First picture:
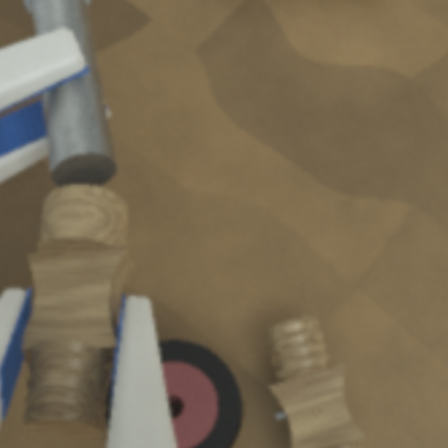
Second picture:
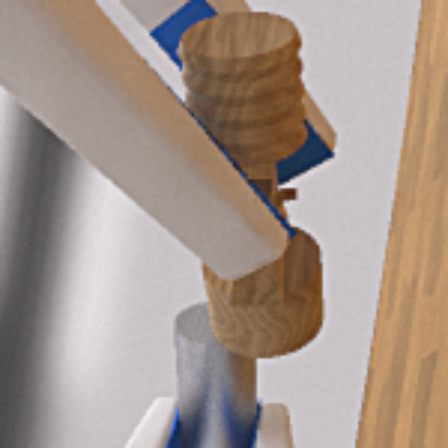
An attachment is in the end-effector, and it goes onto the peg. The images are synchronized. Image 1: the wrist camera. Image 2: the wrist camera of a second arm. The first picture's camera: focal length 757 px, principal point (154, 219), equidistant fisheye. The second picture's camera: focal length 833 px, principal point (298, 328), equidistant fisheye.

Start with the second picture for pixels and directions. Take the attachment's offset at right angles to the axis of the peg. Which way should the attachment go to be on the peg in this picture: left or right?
left

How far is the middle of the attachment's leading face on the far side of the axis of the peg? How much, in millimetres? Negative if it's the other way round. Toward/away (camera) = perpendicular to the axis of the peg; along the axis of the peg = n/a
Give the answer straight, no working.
-4.6

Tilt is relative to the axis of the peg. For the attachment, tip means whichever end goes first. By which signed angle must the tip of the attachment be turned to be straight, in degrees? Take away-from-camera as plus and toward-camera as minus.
-12°

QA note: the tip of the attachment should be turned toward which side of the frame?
Left

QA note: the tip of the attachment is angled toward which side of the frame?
Right
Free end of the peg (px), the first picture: (84, 172)
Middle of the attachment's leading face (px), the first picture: (86, 207)
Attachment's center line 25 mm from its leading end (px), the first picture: (77, 290)
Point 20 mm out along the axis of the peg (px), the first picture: (95, 238)
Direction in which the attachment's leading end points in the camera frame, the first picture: [0.05, -0.86, 0.52]
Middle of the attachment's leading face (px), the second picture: (267, 318)
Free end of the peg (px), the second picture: (215, 322)
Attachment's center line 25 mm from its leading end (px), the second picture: (257, 219)
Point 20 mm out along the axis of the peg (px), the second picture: (213, 235)
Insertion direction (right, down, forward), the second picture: [-0.03, 0.85, 0.53]
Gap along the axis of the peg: 3.6 mm
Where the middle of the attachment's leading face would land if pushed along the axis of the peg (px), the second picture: (267, 333)
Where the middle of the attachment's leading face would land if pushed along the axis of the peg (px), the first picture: (84, 196)

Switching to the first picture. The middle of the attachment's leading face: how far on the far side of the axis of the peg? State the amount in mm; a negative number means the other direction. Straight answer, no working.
11.7

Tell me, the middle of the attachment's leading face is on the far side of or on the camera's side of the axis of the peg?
Far side

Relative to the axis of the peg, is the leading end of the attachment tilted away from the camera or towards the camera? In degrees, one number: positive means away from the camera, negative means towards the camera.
1
